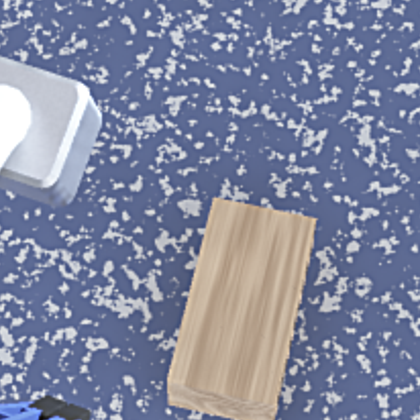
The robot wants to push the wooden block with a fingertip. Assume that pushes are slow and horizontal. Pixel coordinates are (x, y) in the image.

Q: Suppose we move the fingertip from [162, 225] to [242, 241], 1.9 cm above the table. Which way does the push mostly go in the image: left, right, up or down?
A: right

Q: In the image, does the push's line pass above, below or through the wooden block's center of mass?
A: Above it

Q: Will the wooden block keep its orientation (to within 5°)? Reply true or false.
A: false
